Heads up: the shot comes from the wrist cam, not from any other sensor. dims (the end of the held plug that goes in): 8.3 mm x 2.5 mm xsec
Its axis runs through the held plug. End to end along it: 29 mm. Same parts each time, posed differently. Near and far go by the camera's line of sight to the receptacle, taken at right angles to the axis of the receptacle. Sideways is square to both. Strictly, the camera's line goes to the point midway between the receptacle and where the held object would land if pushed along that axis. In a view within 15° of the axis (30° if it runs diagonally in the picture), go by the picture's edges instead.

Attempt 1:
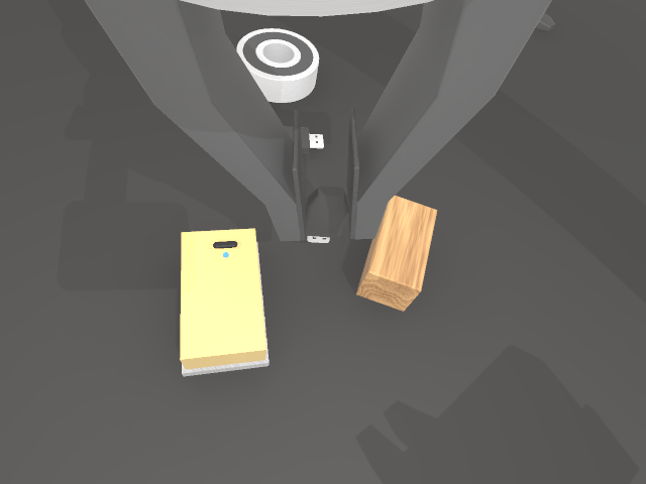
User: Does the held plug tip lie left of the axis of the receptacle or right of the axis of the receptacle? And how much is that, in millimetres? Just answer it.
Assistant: right, 32.9 mm

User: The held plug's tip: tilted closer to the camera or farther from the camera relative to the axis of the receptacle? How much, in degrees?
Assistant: 0.0°

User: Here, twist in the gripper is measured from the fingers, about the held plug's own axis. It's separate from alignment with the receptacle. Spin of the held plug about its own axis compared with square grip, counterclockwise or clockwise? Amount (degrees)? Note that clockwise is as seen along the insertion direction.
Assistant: 0.0°

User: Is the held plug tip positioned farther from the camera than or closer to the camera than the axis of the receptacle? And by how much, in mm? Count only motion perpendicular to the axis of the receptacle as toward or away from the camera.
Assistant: farther, 5.5 mm

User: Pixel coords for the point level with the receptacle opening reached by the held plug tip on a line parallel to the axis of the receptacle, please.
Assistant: (318, 240)

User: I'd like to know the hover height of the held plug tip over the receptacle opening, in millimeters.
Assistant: 0.2 mm

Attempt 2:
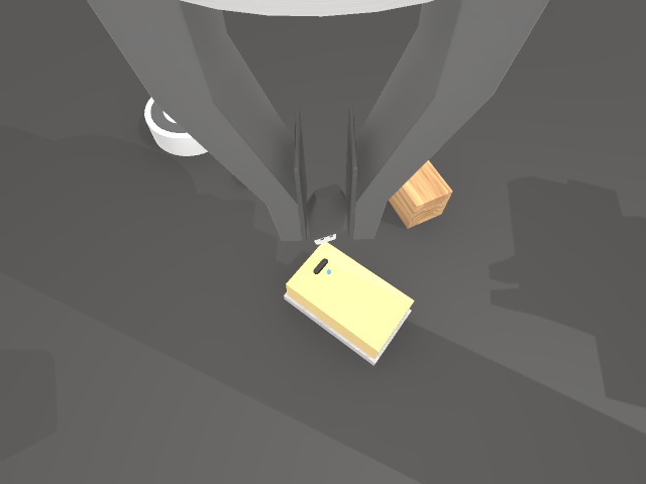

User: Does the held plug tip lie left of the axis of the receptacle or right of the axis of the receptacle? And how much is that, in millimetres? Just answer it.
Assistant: right, 1.2 mm

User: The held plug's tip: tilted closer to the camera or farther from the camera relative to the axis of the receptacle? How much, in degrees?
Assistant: closer, 1.1°

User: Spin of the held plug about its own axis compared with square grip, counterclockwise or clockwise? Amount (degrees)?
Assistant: counterclockwise, 19.9°

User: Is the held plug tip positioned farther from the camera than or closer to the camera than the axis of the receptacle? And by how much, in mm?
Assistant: farther, 0.6 mm

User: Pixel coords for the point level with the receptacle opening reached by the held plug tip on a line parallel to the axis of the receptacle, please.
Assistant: (323, 265)

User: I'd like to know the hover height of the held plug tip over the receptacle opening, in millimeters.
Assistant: 21.8 mm

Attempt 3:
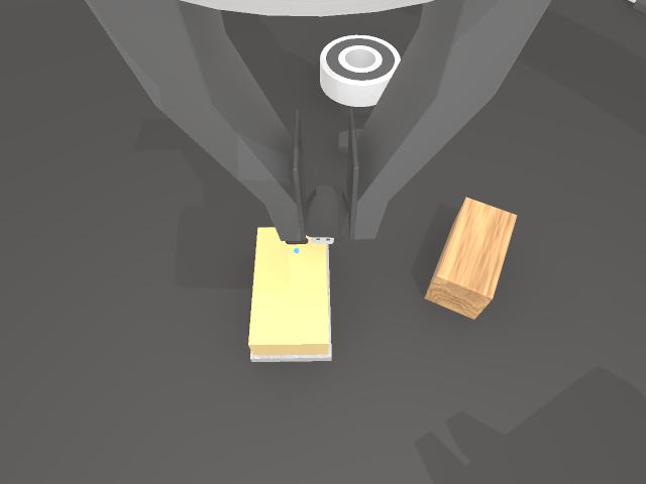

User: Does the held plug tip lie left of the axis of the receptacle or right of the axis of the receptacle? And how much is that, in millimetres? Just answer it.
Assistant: right, 9.4 mm

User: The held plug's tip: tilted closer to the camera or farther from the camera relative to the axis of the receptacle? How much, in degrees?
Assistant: closer, 0.7°

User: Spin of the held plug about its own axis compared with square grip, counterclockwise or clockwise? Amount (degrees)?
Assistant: counterclockwise, 0.1°

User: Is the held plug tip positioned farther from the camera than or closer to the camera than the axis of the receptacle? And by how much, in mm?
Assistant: closer, 0.9 mm

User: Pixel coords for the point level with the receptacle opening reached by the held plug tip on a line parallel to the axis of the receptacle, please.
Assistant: (322, 241)

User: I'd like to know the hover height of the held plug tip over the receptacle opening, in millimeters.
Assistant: 0.4 mm

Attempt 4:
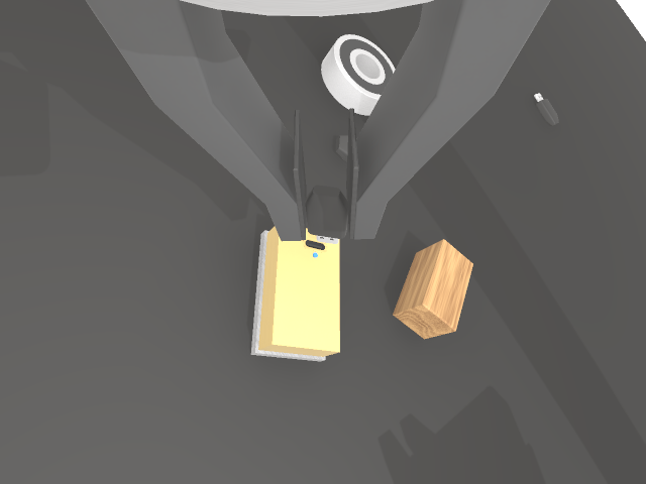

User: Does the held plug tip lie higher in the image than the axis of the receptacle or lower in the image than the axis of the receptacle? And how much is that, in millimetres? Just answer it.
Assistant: lower, 1.3 mm

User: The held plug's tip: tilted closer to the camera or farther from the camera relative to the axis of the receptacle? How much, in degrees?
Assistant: farther, 19.0°

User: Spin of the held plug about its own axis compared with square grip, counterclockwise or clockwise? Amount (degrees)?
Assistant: clockwise, 12.0°

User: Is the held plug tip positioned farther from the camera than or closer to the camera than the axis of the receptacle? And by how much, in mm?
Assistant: farther, 1.2 mm

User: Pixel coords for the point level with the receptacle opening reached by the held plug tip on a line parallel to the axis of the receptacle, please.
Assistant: (319, 246)

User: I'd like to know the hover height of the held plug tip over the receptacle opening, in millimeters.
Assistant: 6.3 mm

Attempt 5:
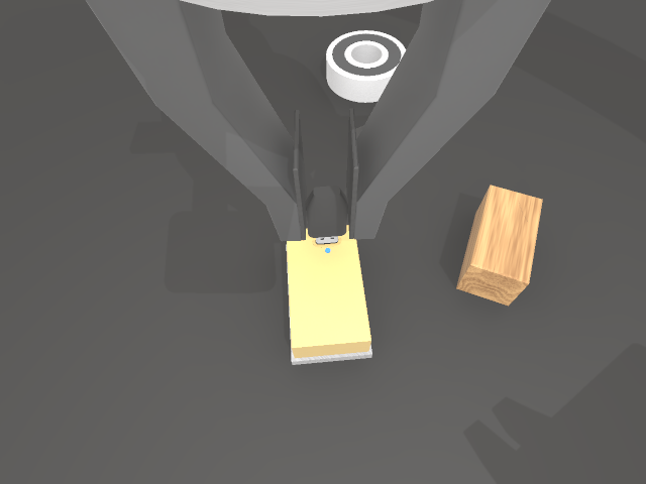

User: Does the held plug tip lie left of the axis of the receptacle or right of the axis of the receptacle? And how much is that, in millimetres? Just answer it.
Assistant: right, 0.1 mm

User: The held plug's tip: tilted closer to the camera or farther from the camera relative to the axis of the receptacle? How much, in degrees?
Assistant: 0.0°

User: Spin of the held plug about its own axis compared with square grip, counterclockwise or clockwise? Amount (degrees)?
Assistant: counterclockwise, 4.0°

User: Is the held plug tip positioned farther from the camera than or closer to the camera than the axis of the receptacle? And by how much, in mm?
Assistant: 0.0 mm

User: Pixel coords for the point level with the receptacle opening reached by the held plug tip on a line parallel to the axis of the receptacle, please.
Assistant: (327, 240)

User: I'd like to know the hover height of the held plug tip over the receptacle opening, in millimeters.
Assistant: 0.2 mm

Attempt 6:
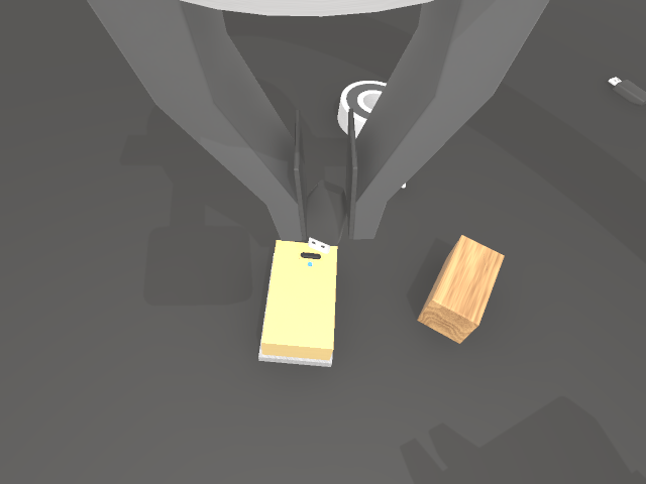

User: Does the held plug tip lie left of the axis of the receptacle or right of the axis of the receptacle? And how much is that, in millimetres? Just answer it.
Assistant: right, 2.5 mm

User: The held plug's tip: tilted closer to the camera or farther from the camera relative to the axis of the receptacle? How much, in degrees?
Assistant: closer, 7.4°

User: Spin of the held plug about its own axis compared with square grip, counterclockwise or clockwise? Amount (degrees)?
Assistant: clockwise, 24.1°

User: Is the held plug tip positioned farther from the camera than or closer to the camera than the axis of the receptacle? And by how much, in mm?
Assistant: closer, 8.4 mm

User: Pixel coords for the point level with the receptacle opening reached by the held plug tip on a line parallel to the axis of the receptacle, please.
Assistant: (313, 274)

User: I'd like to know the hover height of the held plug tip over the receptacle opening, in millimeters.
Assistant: 18.5 mm

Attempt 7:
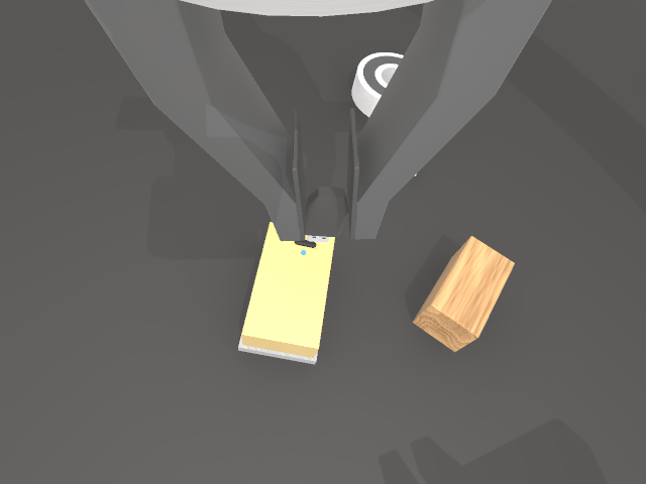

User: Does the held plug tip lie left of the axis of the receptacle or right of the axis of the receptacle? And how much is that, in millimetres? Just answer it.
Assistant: right, 4.1 mm

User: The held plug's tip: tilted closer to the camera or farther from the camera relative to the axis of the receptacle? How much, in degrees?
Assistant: 0.0°

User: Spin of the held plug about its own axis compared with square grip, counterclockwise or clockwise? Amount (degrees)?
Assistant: clockwise, 0.1°

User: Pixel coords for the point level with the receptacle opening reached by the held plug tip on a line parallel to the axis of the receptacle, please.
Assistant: (315, 245)

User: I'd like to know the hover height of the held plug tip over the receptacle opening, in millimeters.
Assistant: 4.9 mm

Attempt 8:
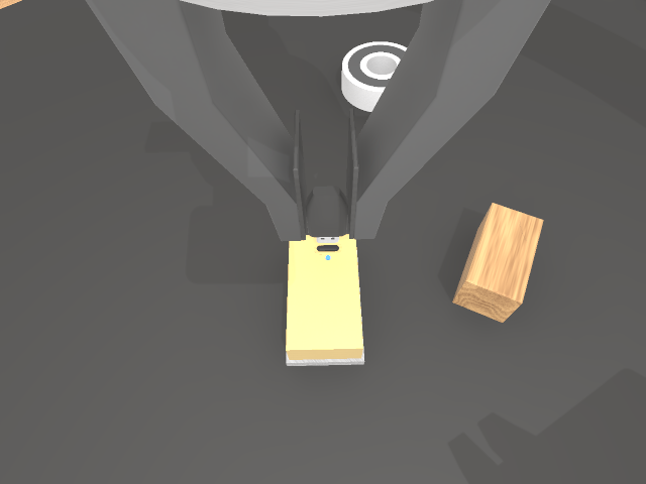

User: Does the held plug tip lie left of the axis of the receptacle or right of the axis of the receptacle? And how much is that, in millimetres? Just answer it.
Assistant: 0.0 mm

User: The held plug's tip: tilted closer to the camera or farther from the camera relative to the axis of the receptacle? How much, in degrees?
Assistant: 0.0°

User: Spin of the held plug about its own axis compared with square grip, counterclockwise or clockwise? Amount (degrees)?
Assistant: 0.0°

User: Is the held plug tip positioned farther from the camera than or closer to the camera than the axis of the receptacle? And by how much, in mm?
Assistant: 0.0 mm

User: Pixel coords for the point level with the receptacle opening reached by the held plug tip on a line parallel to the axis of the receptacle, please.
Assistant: (327, 248)

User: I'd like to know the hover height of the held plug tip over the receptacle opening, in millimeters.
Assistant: 5.8 mm
